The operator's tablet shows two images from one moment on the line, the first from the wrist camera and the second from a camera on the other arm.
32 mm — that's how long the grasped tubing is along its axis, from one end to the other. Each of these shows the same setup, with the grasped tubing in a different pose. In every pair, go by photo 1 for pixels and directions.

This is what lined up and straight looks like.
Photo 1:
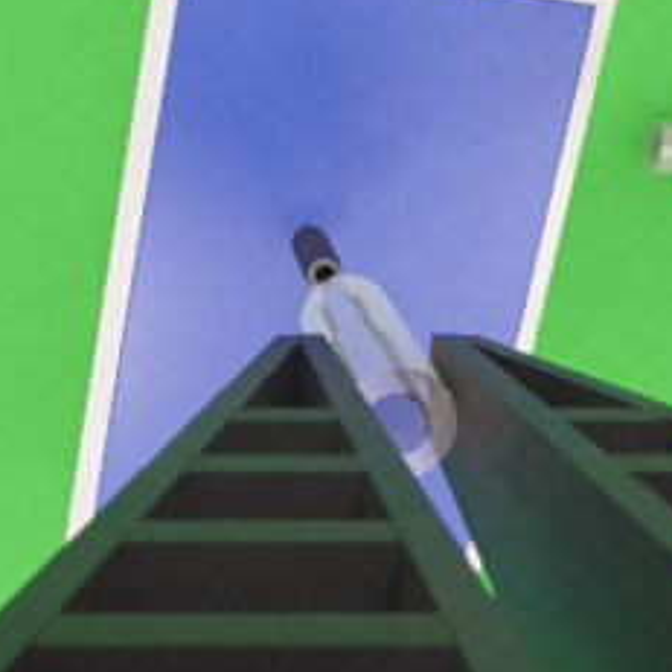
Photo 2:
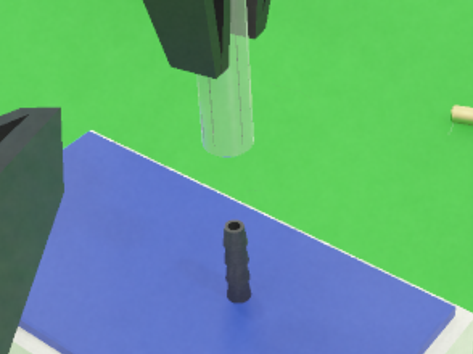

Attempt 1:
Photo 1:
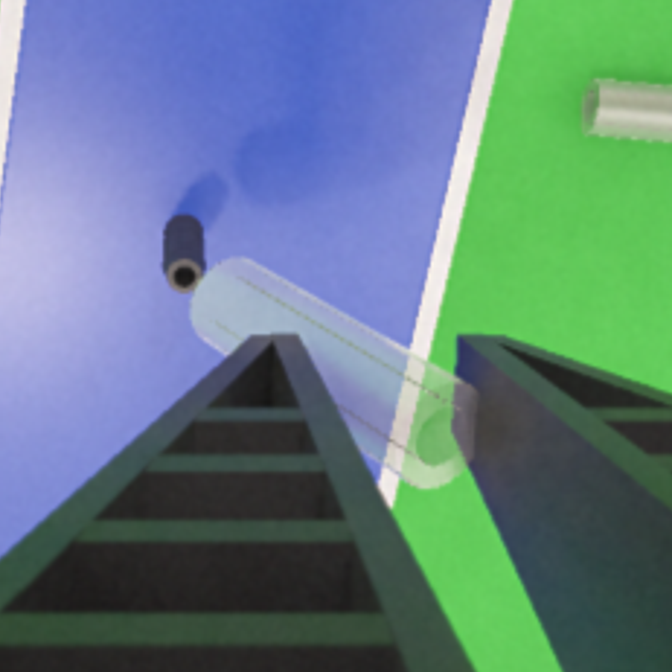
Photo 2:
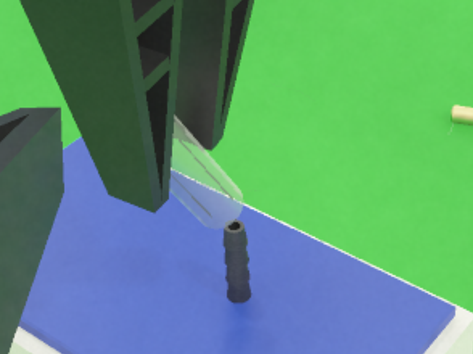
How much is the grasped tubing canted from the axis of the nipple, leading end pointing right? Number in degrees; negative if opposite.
-29
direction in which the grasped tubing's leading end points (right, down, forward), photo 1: [-0.50, -0.33, 0.81]

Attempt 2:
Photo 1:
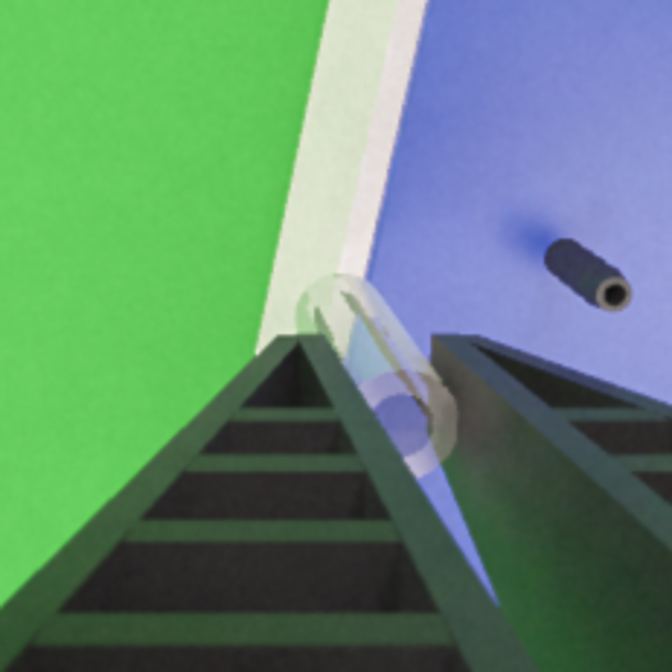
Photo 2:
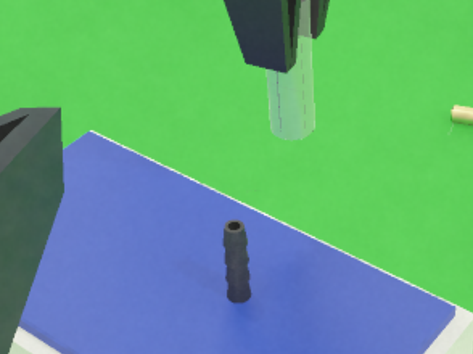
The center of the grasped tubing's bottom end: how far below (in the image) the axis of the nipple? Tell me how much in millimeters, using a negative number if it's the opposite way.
1.5
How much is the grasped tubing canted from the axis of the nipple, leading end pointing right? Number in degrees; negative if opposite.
-2
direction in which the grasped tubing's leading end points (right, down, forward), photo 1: [-0.03, -0.24, 0.97]

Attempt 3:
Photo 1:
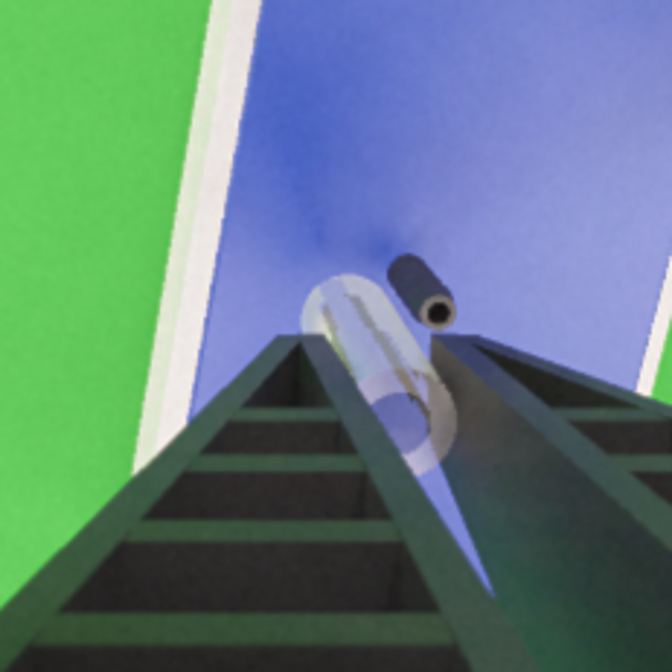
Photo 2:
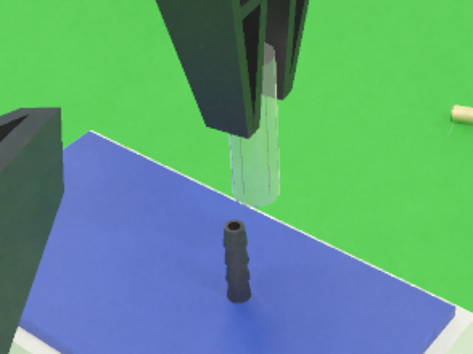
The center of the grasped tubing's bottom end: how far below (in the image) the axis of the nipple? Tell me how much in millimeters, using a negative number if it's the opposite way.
0.3
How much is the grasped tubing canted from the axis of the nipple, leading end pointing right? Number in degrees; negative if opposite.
0
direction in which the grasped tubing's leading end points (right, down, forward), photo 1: [0.00, -0.23, 0.97]

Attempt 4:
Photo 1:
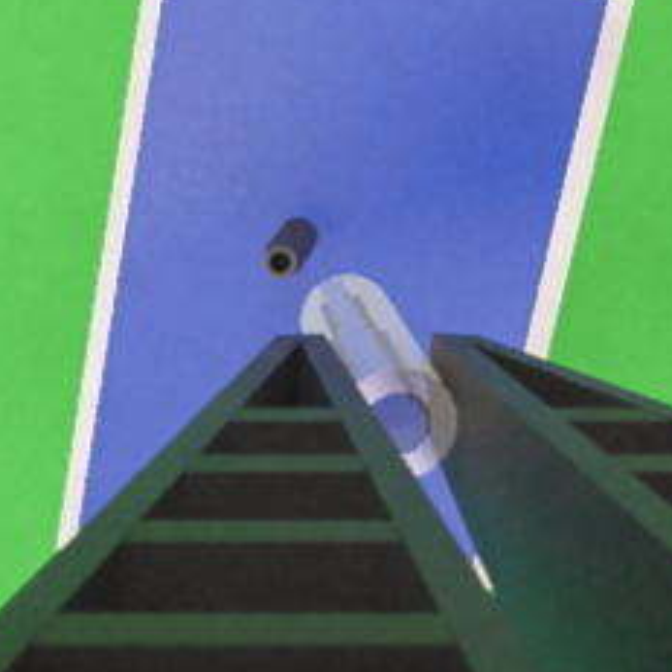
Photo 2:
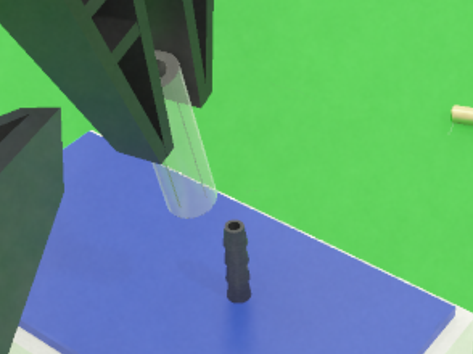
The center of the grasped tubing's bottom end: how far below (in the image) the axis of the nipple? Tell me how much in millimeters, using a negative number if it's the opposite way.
3.2
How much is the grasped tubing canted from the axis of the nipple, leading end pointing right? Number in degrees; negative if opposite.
-12
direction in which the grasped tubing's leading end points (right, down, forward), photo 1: [0.00, -0.23, 0.97]

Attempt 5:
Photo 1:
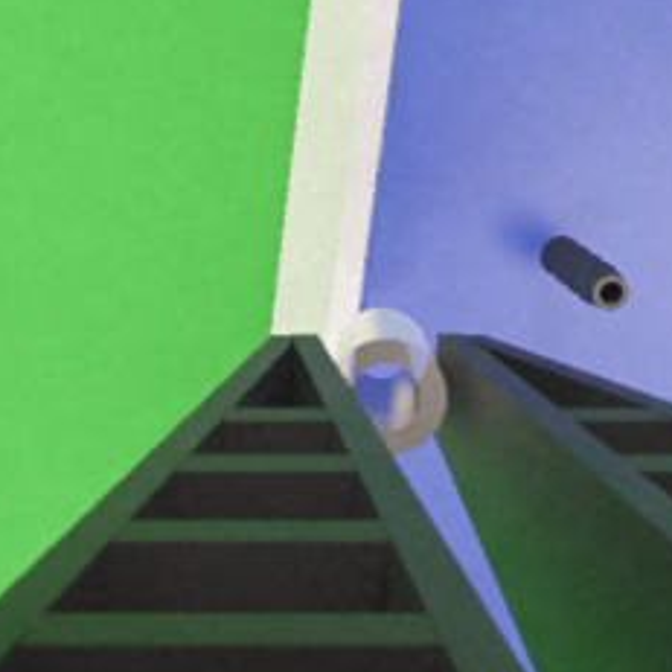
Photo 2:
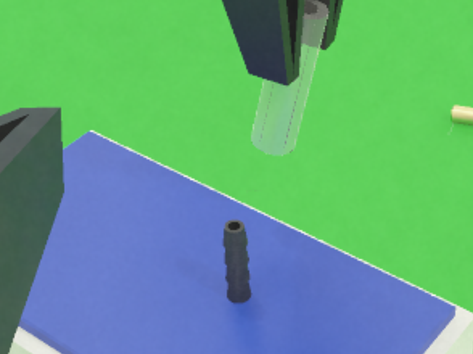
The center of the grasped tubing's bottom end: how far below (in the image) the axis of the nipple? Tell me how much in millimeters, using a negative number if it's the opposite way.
5.8
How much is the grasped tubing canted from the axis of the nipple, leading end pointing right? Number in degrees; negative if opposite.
8
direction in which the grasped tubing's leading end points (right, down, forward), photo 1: [0.14, -0.06, 0.99]
